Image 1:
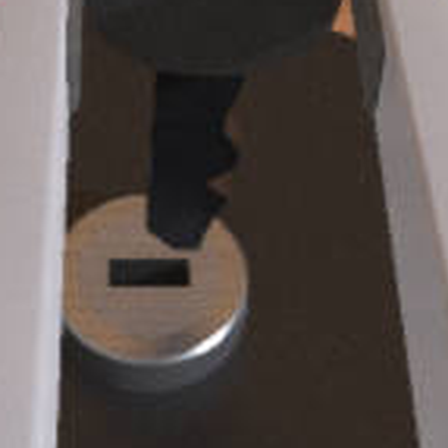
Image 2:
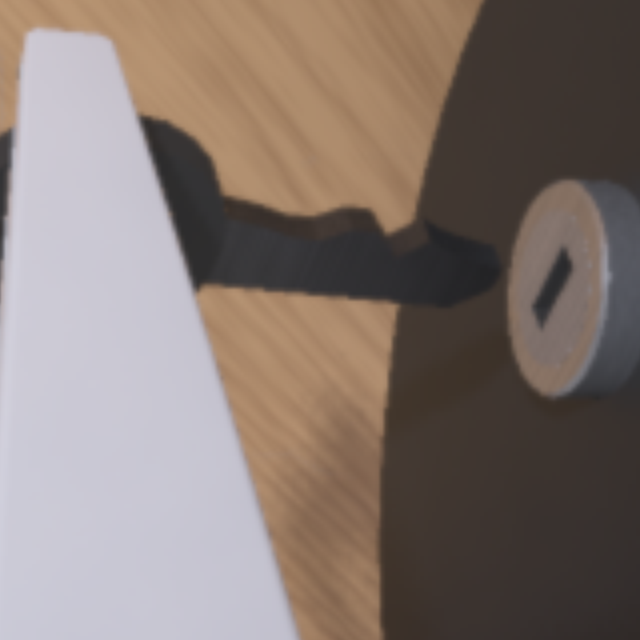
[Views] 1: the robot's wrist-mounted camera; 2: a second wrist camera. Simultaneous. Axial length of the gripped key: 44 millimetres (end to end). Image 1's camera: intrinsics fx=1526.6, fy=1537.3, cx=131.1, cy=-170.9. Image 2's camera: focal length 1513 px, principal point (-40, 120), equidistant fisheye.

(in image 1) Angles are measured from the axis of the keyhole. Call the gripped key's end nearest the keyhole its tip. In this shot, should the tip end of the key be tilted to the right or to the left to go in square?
It should be tilted to the right.
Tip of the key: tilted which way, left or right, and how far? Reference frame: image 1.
2° to the left
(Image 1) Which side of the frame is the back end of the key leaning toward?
Right
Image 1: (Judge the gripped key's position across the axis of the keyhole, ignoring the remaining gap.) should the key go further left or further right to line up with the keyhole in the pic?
further left
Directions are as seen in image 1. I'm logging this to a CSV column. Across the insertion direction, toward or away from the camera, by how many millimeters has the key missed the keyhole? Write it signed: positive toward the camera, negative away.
1.2
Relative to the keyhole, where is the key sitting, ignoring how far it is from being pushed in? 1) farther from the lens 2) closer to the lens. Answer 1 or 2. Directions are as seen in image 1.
2
